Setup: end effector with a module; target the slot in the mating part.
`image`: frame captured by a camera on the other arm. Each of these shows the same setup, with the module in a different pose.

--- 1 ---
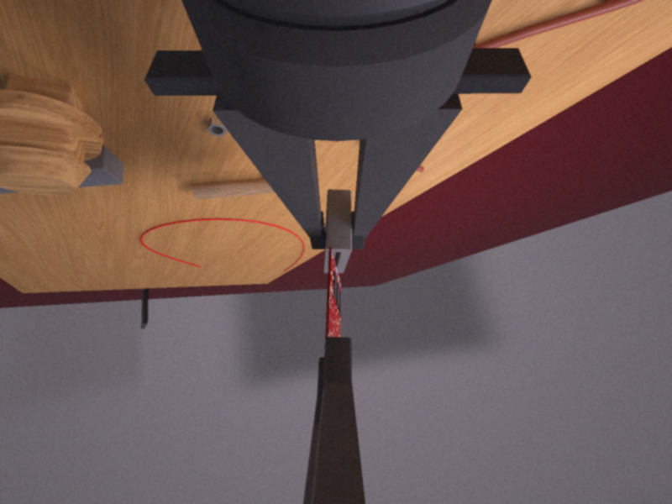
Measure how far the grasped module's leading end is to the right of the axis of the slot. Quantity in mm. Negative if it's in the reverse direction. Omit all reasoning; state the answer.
-0.2
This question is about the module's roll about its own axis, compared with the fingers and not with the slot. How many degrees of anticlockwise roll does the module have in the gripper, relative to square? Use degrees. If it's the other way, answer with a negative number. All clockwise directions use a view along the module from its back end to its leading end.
+14
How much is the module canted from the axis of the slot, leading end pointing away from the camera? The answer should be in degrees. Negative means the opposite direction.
+14
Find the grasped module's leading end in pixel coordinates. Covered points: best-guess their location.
(335, 267)
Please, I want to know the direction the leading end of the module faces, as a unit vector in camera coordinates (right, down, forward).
[0.02, -0.85, 0.52]

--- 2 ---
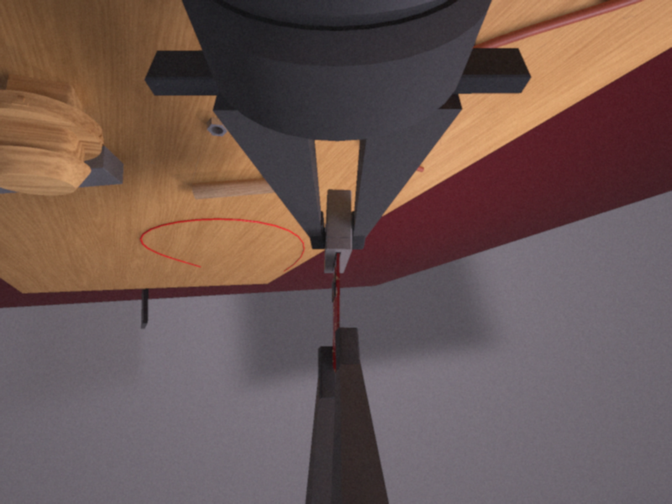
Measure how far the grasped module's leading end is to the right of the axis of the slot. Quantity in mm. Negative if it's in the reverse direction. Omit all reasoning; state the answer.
0.0
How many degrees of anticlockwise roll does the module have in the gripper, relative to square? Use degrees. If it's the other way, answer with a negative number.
+10
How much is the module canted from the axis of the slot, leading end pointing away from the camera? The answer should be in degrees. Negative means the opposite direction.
0
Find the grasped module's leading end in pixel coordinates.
(335, 263)
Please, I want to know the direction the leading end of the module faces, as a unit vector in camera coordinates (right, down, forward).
[0.00, -0.95, 0.30]

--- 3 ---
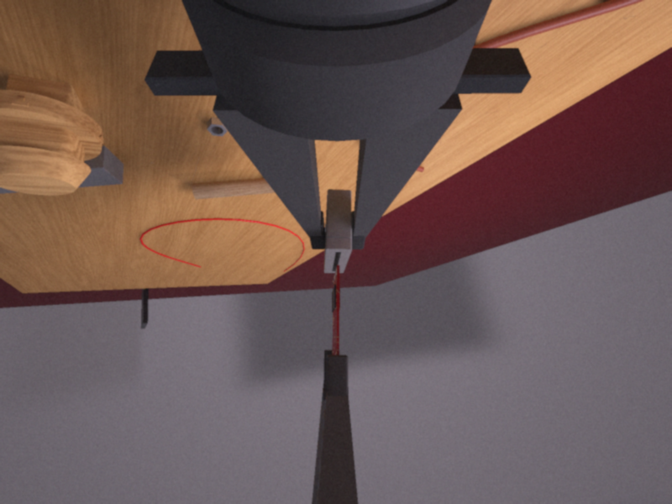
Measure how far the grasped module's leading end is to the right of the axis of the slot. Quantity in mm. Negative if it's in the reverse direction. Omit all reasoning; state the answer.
0.0
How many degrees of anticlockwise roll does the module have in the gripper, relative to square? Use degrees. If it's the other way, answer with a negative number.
0
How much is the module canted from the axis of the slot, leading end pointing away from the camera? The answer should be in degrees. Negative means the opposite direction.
0
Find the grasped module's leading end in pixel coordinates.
(335, 274)
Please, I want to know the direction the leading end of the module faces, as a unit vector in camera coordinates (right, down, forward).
[0.01, -0.96, 0.29]

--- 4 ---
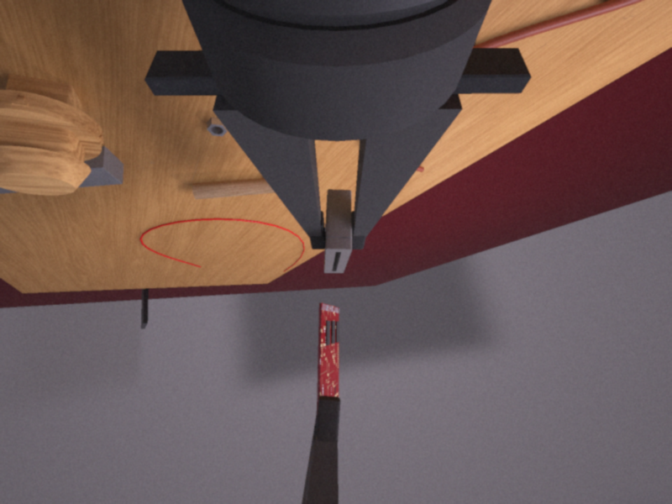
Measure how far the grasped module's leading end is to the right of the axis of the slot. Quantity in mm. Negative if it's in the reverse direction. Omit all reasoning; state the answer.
-3.5
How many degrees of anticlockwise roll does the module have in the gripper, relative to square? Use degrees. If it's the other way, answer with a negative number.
+16
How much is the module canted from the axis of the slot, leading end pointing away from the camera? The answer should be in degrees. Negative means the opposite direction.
-2
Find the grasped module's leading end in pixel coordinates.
(330, 305)
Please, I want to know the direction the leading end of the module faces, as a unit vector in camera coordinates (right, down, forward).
[0.01, -0.97, 0.25]

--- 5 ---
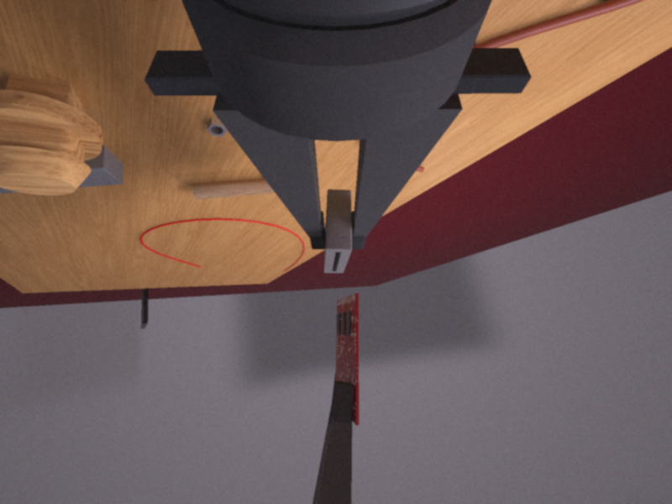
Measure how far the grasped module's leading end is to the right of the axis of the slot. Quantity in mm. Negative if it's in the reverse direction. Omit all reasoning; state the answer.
+7.2
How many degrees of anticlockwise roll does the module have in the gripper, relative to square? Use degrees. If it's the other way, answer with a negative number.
-13
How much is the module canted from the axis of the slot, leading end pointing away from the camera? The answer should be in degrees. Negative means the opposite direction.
-1
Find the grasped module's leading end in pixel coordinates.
(346, 297)
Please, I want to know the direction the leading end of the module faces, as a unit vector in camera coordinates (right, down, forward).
[0.02, -0.96, 0.27]

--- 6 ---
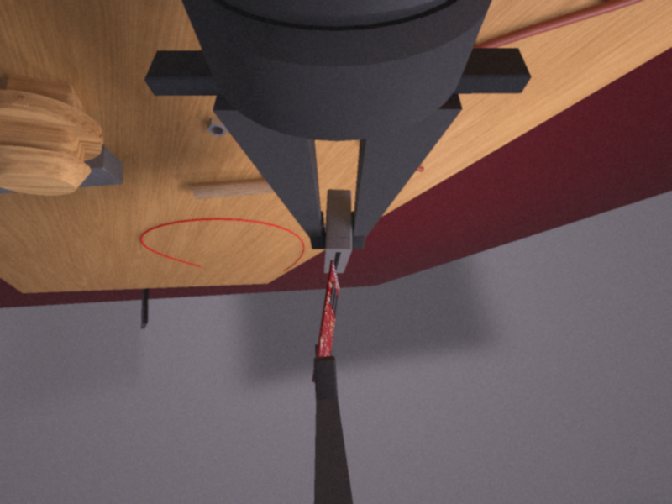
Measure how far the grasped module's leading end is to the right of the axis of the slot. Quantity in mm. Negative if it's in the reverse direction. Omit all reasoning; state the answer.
-0.3
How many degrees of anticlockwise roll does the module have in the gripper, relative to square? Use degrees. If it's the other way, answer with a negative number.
+11
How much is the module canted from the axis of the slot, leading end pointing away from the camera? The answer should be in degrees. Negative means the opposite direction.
+10
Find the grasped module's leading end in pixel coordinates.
(335, 275)
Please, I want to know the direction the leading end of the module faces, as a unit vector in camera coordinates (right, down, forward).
[0.13, -0.89, 0.44]

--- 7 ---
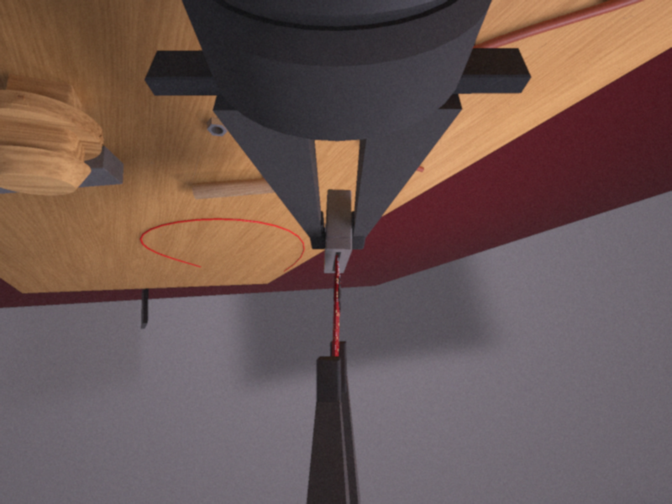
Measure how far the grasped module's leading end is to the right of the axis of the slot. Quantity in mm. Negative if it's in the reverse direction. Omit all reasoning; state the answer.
+1.6
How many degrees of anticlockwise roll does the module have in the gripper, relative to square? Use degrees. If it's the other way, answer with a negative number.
-2
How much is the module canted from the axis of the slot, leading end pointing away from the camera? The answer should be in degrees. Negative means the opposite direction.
+8
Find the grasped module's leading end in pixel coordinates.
(338, 269)
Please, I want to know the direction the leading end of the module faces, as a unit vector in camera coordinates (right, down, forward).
[0.03, -0.90, 0.42]

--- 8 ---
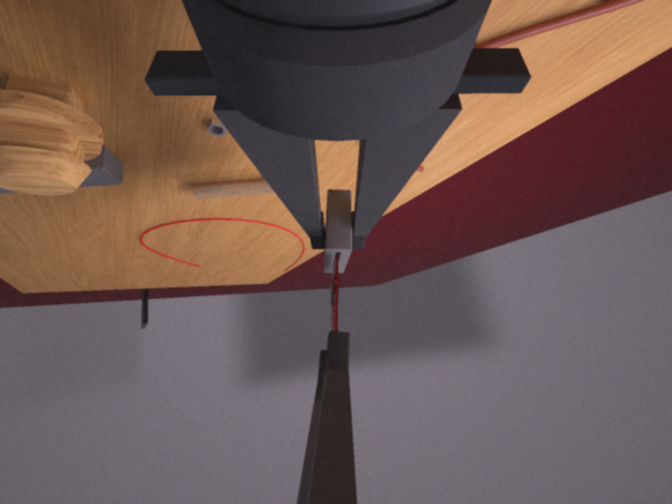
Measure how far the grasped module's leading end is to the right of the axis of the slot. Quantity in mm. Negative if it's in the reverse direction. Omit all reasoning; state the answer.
-0.8
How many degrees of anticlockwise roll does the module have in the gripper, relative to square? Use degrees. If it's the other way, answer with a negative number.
+4
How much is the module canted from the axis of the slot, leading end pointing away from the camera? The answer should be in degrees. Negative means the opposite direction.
0
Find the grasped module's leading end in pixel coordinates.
(334, 266)
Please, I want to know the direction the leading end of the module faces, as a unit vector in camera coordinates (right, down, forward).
[0.01, -0.95, 0.30]
